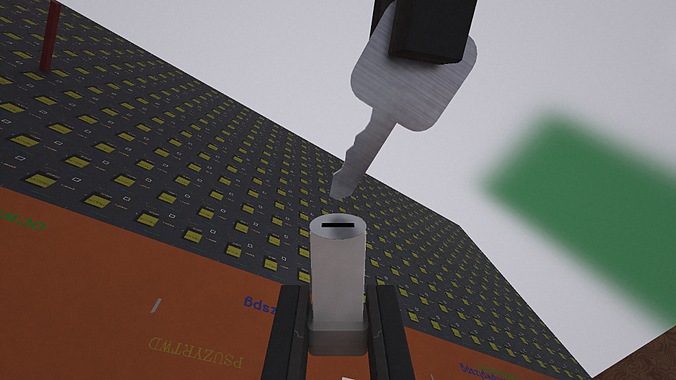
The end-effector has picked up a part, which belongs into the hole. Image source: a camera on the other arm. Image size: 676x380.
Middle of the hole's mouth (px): (338, 225)
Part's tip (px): (333, 196)
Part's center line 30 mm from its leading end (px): (397, 92)
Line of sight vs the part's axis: 72 degrees
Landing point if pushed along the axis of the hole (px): (333, 208)
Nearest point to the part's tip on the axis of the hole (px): (338, 212)

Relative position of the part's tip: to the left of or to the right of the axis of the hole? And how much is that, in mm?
Left, 1.2 mm

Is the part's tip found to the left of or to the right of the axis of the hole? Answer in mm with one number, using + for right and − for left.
-1.2

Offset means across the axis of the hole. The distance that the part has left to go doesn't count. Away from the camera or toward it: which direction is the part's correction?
Toward the camera.

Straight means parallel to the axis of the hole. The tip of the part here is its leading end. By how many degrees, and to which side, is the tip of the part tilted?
30° to the left

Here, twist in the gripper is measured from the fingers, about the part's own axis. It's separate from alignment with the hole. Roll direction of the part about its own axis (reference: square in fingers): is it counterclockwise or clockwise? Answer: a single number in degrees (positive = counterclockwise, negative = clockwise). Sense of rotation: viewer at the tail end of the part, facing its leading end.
-16
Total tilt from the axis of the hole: 30 degrees
